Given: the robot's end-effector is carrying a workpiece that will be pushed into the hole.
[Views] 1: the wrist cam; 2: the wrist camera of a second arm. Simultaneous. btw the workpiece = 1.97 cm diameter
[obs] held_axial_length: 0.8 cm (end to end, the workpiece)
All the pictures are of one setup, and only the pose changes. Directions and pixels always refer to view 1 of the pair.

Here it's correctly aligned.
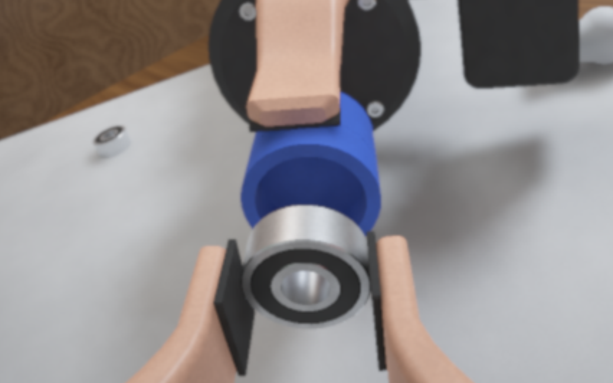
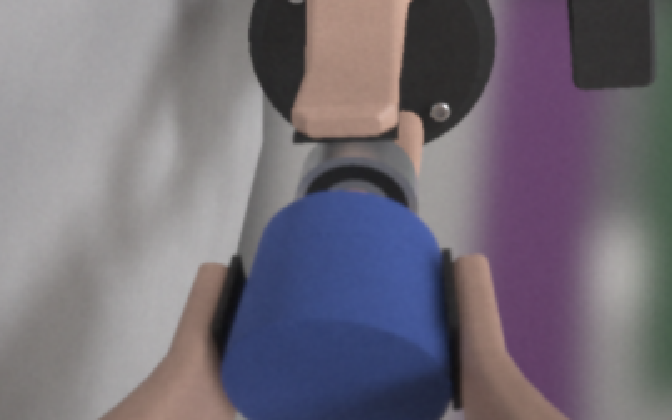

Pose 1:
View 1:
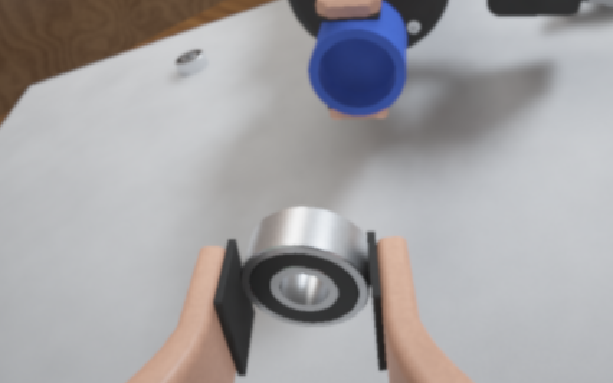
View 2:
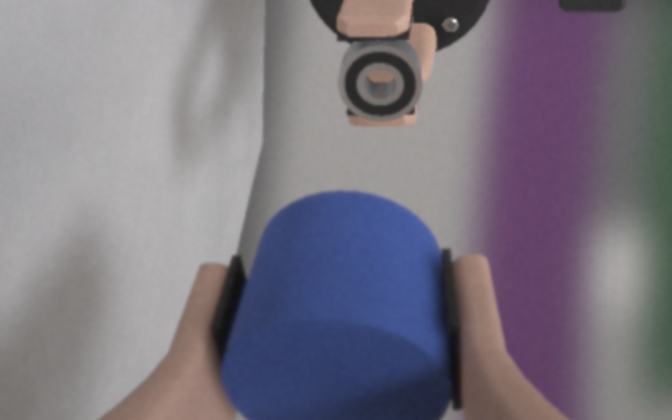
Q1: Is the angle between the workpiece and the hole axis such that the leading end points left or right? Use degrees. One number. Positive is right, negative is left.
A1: -1

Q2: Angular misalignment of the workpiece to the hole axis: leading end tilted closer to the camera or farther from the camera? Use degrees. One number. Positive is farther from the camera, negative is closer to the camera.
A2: 0

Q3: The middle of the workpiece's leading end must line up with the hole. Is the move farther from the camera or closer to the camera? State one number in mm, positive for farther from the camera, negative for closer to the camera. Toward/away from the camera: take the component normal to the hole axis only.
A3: +1.3

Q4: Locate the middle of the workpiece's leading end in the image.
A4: [311, 252]

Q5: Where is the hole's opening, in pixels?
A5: [357, 74]

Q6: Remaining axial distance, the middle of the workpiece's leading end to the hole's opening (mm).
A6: 66.1 mm

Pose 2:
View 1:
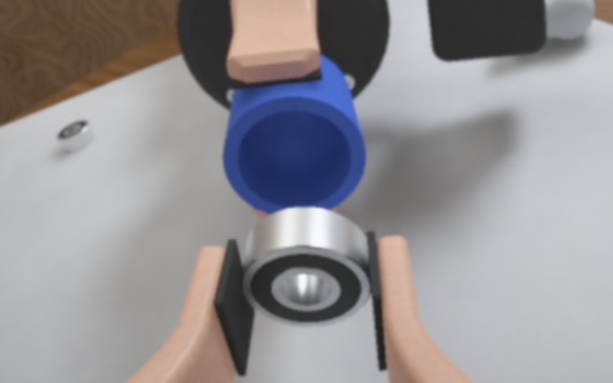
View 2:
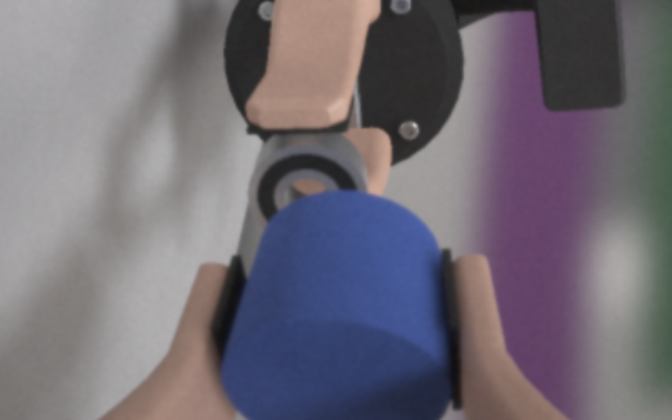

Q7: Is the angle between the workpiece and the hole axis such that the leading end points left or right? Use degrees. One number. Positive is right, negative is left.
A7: +5

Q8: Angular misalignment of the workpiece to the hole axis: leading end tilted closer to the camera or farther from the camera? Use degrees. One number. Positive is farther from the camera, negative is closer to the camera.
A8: -5

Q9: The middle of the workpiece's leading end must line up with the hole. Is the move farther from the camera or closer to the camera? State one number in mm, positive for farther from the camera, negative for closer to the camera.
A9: -7.9

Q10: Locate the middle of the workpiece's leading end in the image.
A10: [307, 252]

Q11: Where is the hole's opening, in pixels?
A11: [294, 161]

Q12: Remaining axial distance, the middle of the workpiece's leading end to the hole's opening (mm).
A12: 16.1 mm

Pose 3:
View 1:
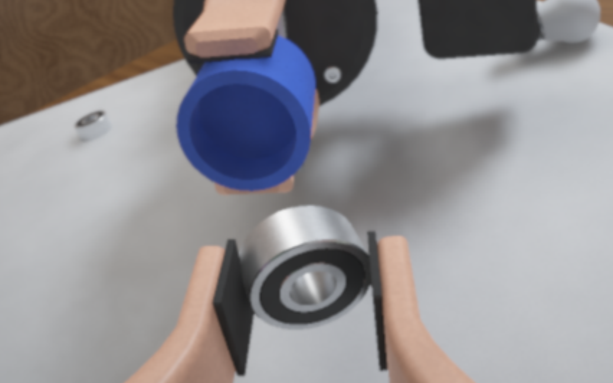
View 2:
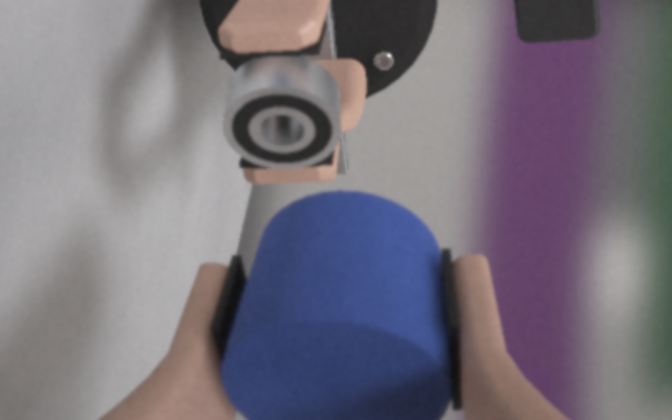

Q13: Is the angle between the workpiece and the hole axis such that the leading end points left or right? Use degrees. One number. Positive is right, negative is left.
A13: -19

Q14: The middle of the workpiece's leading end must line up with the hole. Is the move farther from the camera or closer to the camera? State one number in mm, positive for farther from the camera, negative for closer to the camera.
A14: -8.0

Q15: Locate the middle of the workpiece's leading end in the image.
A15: [298, 253]

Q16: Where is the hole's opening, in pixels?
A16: [242, 133]

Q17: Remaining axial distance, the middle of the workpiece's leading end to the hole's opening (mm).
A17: 21.7 mm

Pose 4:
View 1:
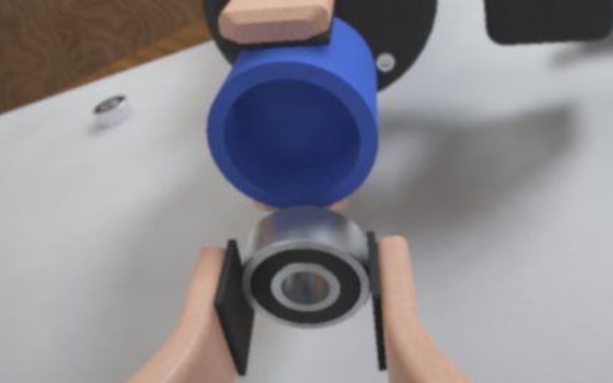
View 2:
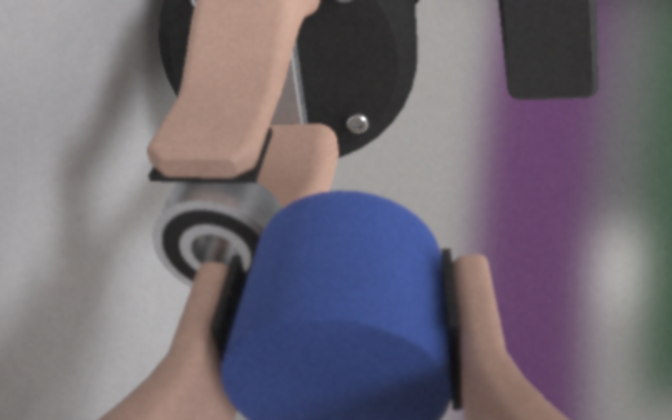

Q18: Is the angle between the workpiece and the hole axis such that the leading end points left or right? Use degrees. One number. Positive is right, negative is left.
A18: -3

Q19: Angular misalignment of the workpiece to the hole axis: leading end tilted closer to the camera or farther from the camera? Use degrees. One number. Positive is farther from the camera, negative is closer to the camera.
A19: +1

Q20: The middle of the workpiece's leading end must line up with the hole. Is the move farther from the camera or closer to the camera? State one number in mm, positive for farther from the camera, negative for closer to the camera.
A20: -19.4

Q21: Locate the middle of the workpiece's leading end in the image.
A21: [307, 253]

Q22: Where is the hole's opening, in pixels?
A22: [290, 141]

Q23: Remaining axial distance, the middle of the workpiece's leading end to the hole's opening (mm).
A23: 2.1 mm
